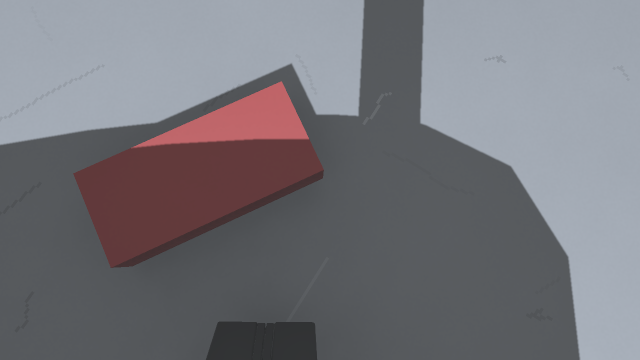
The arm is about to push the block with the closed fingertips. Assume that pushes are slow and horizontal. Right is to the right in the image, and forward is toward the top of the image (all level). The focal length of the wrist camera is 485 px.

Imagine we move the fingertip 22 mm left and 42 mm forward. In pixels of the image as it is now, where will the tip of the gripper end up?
(175, 162)

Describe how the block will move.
It slides, and turns clockwise by about 25° (seen from above).

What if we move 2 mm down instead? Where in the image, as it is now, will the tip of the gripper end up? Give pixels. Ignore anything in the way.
(268, 352)
